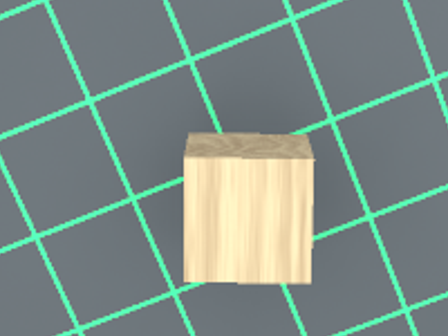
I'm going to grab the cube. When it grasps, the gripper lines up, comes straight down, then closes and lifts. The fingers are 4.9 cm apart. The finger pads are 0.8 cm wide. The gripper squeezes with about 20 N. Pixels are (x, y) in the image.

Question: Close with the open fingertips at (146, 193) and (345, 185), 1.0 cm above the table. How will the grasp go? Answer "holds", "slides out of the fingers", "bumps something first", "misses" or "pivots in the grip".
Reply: holds
